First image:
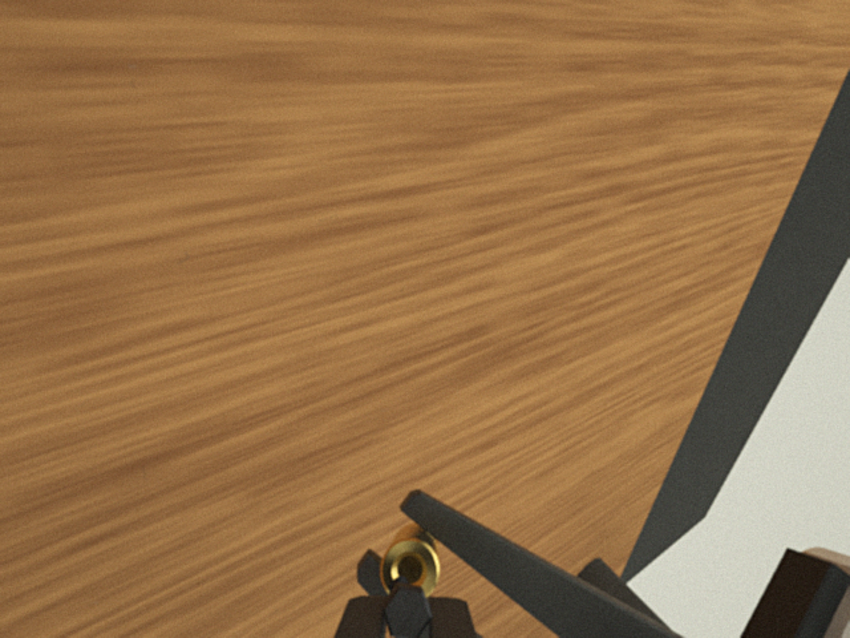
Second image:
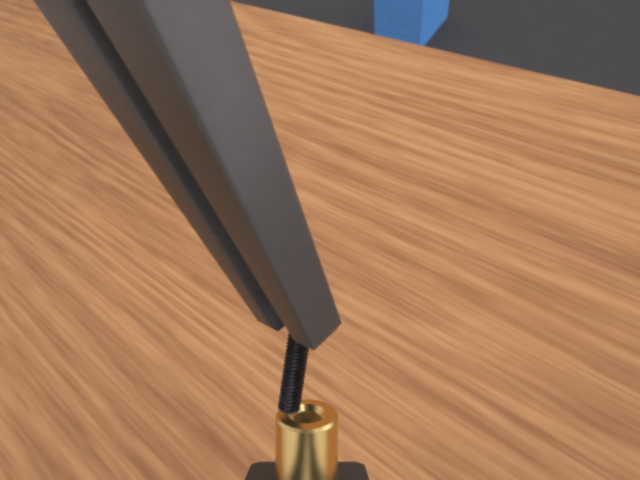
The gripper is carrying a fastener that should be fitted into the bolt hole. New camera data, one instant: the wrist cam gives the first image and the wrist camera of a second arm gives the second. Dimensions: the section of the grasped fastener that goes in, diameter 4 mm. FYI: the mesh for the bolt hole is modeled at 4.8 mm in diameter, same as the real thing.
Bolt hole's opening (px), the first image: x=409, y=570
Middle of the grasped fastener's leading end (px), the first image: x=399, y=588
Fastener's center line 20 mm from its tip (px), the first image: x=406, y=611
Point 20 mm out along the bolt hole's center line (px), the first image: x=401, y=600
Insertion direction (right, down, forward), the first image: [0.03, 0.28, 0.96]
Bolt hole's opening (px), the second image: x=307, y=413
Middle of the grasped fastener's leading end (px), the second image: x=288, y=408
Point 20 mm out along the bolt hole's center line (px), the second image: x=307, y=298
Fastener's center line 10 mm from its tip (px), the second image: x=296, y=352
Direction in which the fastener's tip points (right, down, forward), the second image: [-0.15, 0.99, 0.09]
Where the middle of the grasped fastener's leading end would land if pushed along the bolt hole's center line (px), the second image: x=288, y=413
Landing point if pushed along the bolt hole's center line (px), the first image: x=400, y=586
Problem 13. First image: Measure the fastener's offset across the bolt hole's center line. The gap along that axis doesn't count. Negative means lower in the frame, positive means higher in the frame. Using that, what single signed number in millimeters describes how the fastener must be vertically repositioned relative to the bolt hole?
+3 mm
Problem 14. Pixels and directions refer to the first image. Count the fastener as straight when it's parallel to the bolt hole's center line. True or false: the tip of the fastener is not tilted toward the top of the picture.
True
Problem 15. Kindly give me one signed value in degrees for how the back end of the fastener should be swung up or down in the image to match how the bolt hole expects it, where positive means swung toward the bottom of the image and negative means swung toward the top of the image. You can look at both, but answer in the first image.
+4.5°
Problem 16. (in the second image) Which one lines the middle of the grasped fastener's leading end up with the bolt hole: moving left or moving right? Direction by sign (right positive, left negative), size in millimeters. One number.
3
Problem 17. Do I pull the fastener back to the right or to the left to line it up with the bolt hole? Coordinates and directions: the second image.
right
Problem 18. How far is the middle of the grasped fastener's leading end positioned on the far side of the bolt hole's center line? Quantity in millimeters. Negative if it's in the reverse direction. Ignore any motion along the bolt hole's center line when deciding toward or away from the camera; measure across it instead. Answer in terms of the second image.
0
